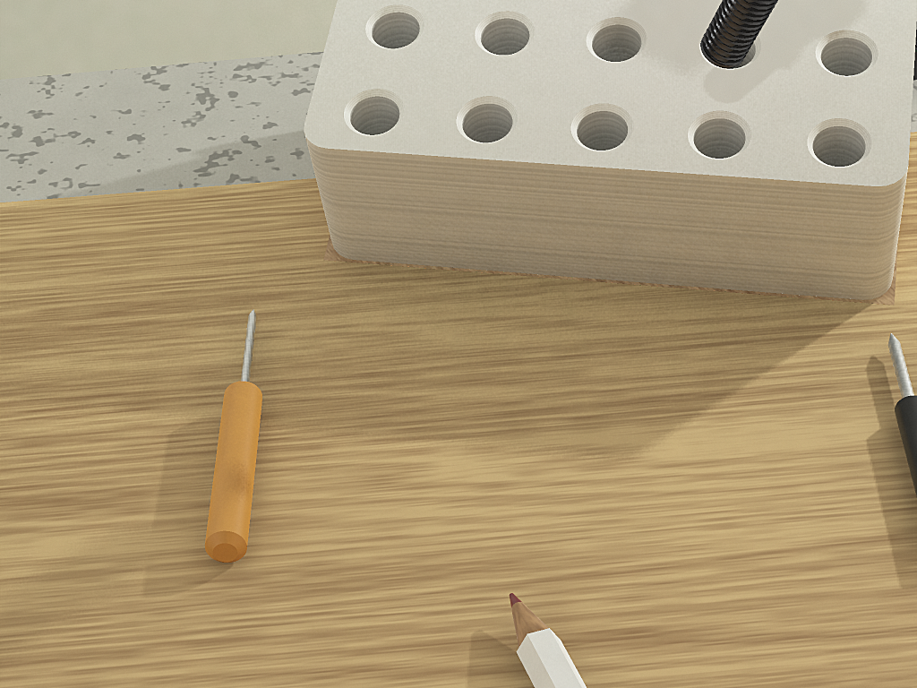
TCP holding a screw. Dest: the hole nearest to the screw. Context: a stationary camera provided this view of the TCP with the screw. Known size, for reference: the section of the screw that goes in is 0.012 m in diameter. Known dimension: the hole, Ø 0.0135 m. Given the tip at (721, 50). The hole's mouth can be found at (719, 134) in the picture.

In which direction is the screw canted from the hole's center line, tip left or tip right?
Left
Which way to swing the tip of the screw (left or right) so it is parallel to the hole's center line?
Right
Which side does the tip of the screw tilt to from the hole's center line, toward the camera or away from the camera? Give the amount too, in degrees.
Away, 2.7°
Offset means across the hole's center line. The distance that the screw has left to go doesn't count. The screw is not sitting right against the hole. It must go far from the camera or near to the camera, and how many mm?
Near to the camera, by 4 mm.
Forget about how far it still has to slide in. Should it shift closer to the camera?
Yes
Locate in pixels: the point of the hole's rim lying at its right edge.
(745, 134)
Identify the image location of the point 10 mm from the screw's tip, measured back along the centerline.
(735, 25)
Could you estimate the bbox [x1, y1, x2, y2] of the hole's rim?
[693, 114, 745, 155]
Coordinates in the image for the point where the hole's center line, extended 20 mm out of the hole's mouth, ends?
(720, 83)
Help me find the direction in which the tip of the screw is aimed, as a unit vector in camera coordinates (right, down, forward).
[-0.23, 0.48, 0.85]
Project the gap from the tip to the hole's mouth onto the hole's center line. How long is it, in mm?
29 mm
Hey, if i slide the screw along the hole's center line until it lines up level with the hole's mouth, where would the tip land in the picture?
(720, 124)
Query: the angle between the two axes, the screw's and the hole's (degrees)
19.3°
